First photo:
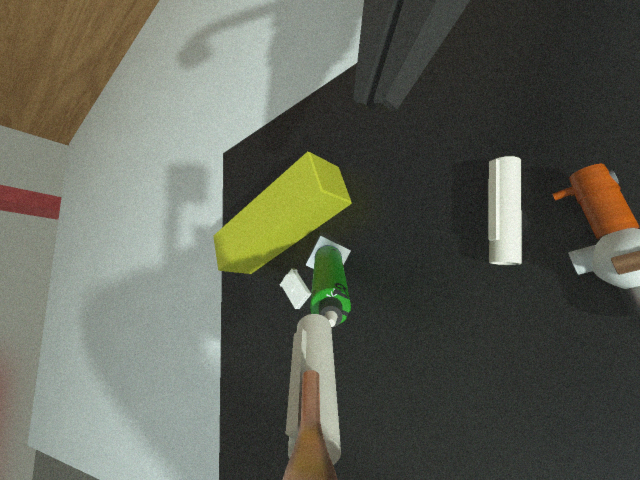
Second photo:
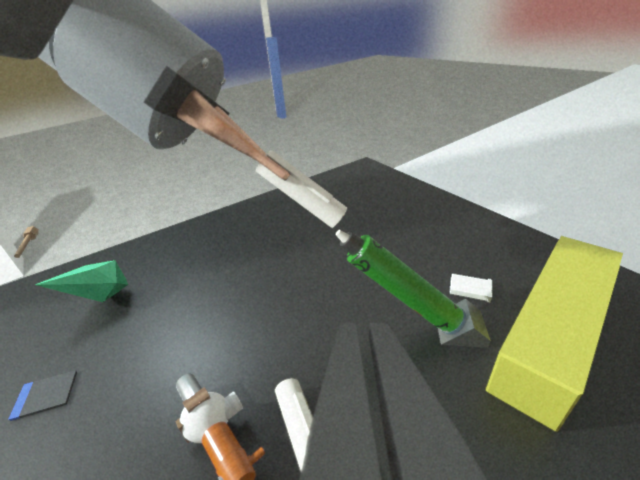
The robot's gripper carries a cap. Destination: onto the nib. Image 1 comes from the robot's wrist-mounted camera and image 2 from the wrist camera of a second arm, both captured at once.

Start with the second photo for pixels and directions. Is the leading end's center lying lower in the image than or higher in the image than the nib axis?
Higher

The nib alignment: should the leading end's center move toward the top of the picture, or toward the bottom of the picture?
Down

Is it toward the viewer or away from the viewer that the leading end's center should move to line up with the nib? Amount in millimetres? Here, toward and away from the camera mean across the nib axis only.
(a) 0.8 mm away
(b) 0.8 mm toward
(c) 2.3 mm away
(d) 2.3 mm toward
a

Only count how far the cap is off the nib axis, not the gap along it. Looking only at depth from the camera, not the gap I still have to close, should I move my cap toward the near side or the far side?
Toward the far side.

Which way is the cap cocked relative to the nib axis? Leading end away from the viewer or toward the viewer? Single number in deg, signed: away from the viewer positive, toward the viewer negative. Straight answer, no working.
-9

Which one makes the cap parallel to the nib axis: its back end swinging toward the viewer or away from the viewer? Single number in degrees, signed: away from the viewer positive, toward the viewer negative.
-9
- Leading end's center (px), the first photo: (314, 327)
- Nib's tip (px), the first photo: (331, 323)
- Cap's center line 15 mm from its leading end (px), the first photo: (314, 352)
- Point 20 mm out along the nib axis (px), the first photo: (332, 347)
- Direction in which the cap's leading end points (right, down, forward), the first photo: [-0.02, -0.38, 0.92]
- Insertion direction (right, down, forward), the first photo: [0.01, -0.23, 0.97]
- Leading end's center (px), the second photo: (339, 217)
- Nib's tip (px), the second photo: (337, 232)
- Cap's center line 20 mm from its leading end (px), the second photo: (312, 197)
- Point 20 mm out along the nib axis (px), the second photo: (311, 212)
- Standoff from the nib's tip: 5.0 mm
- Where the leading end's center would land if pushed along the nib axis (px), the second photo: (346, 222)
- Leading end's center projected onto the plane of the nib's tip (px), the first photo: (314, 322)
